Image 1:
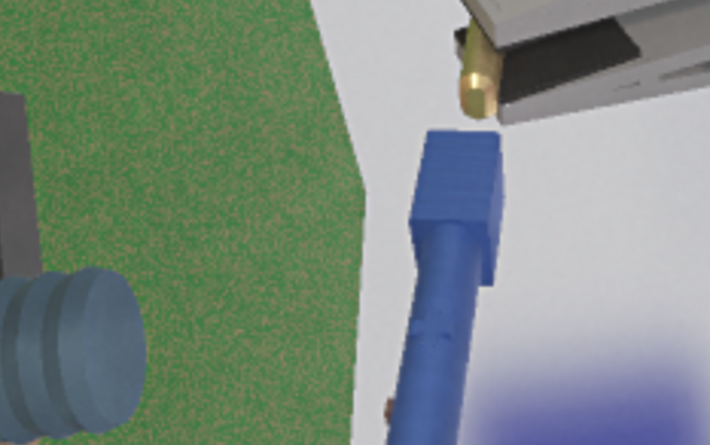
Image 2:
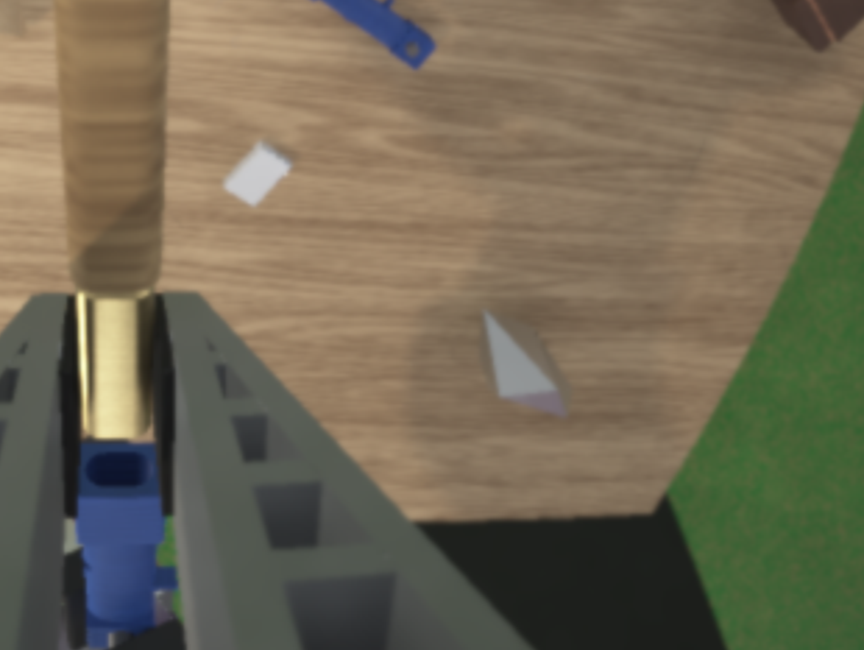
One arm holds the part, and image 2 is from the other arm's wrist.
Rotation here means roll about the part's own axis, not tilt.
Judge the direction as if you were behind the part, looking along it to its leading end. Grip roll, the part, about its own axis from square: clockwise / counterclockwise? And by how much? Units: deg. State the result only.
27° counterclockwise
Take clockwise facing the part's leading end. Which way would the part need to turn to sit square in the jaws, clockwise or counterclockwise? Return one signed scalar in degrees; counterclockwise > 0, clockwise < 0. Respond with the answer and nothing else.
27
